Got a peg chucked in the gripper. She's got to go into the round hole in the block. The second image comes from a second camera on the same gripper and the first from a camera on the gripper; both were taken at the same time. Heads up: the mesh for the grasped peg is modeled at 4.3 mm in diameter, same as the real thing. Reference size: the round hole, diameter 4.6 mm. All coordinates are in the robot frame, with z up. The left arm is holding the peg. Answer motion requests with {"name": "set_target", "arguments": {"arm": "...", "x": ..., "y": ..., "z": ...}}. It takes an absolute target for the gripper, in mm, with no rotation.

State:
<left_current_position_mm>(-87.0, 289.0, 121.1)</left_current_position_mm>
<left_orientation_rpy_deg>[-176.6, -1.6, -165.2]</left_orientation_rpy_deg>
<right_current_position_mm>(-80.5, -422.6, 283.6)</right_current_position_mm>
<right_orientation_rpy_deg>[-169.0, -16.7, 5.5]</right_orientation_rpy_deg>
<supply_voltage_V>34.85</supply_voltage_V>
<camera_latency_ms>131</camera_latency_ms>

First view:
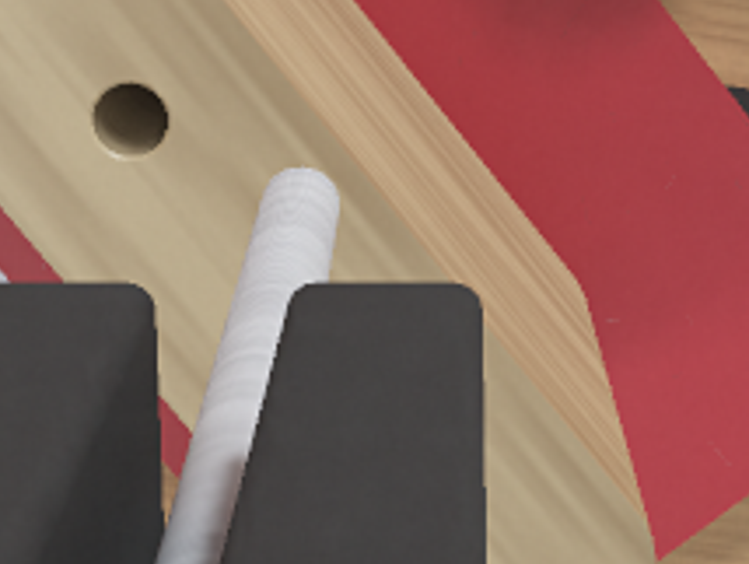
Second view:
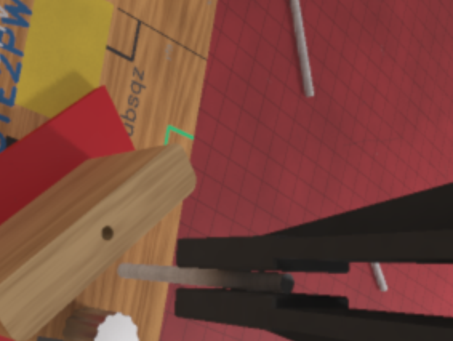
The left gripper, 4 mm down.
{"name": "set_target", "arguments": {"arm": "left", "x": -87.0, "y": 289.0, "z": 117.1}}
